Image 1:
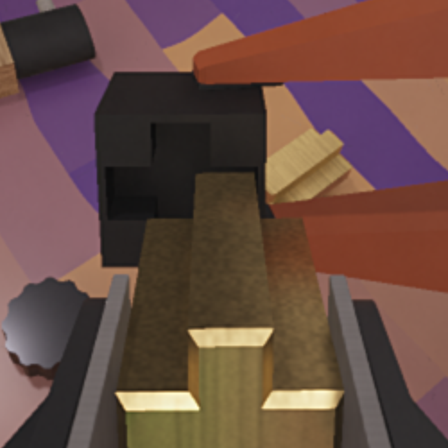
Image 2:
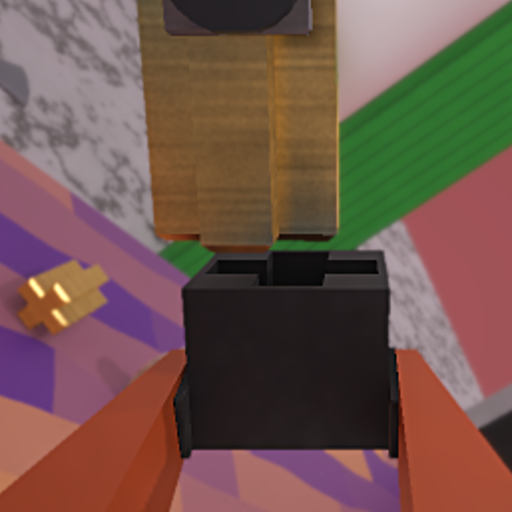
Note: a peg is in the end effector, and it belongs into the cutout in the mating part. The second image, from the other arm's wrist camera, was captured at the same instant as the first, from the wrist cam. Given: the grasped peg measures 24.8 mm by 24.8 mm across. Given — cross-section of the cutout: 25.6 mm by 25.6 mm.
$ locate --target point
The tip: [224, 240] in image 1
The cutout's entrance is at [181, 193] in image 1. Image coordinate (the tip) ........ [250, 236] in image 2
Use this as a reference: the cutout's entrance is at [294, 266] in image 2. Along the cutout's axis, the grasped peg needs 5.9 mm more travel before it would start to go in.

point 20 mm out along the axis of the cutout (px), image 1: [174, 256]
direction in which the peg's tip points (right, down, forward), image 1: [-0.01, -0.26, 0.96]
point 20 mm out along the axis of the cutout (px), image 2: [291, 132]
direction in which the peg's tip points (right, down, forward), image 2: [0.00, 0.95, 0.30]
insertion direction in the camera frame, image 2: [0.00, 0.96, 0.29]
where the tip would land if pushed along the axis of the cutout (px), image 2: [252, 277]
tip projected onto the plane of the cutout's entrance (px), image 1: [224, 222]
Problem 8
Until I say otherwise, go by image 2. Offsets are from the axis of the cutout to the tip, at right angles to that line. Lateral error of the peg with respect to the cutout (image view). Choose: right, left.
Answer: Left
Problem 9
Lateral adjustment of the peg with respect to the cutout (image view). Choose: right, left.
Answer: Right
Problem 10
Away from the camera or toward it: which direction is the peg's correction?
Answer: Away from the camera.
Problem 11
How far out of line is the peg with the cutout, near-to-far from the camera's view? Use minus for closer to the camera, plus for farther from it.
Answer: -7 mm
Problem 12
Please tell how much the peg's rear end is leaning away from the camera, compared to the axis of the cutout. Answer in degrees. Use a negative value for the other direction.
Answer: -1
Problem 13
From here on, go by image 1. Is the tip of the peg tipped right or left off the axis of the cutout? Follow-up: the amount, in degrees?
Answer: left, 1°
